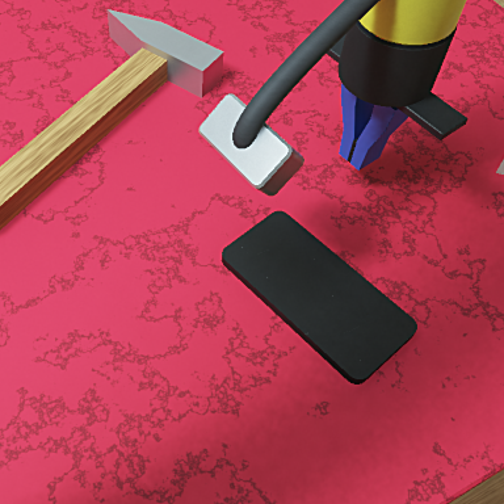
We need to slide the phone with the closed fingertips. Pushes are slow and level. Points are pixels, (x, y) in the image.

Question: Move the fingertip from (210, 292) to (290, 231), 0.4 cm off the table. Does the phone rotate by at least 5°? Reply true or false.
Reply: true
